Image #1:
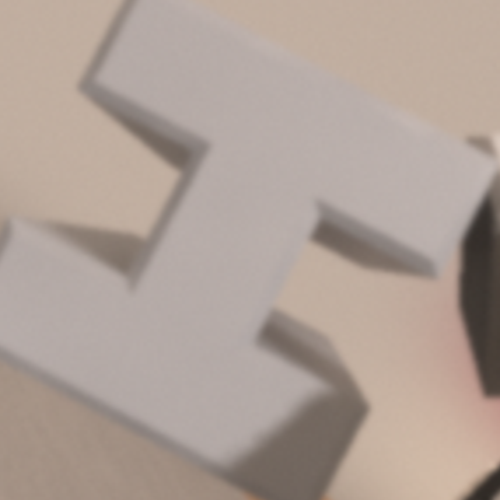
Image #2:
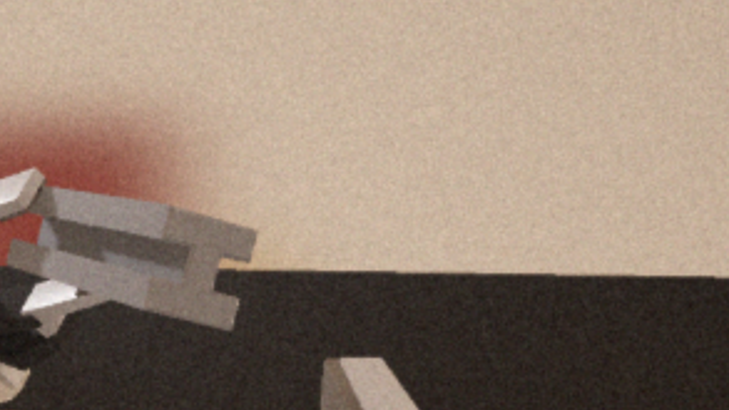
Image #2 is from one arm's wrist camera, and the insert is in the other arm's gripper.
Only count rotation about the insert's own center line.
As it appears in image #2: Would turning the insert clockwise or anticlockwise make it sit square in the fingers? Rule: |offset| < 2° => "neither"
clockwise
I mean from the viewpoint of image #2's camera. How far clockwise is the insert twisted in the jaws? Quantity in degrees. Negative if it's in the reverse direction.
-28
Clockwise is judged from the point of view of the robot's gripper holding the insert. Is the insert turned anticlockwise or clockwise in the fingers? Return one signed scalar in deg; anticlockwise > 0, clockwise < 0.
-28
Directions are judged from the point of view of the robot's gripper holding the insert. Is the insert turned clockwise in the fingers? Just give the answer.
yes
